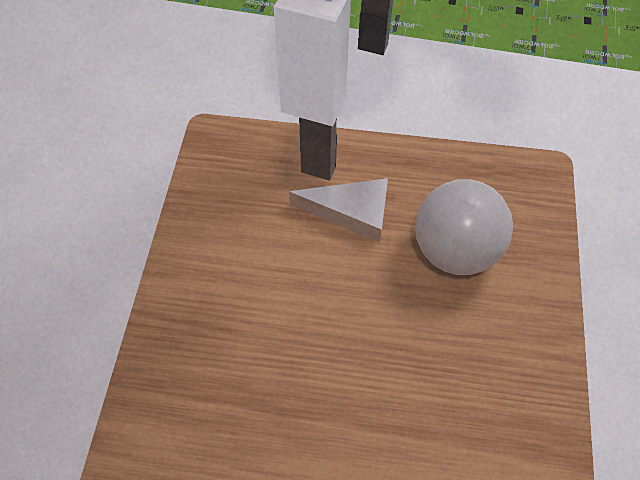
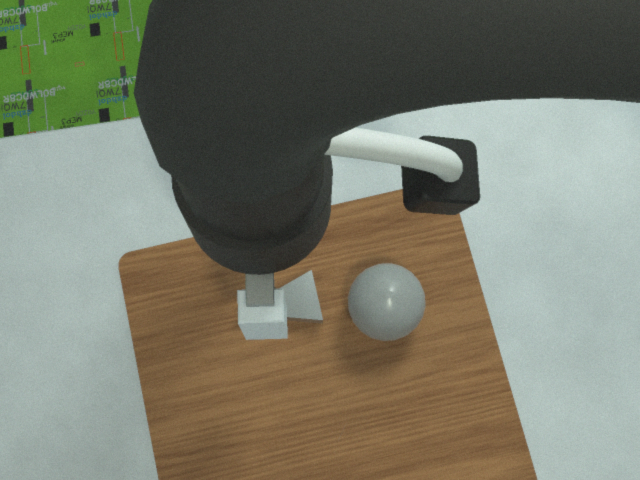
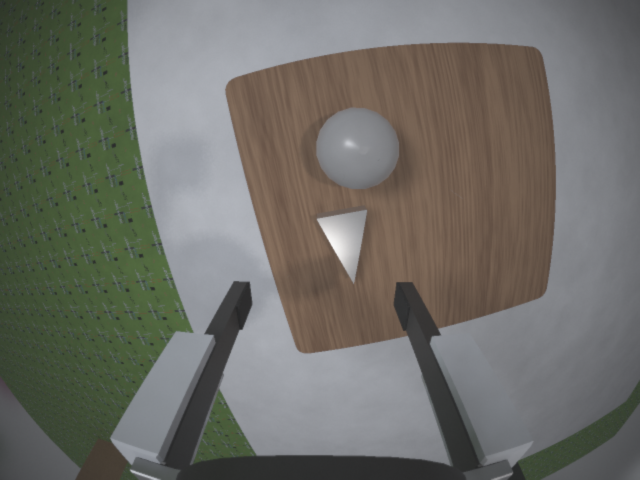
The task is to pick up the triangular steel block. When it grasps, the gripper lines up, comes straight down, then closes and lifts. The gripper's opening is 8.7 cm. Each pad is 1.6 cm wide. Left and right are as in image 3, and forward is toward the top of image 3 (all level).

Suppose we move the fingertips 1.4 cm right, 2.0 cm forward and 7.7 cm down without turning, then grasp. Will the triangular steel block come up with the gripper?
Yes.

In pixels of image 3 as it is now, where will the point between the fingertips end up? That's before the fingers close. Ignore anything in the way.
[339, 224]

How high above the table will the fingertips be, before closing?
0.3 cm

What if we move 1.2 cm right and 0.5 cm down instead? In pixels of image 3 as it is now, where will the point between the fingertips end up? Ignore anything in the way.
[342, 290]

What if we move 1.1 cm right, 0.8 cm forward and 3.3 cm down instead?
[339, 259]

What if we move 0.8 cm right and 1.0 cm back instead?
[336, 308]

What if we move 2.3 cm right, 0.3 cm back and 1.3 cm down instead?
[358, 287]

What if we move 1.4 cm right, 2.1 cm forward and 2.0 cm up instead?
[350, 278]

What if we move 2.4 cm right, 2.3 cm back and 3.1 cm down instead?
[355, 299]

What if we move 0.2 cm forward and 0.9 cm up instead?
[323, 299]
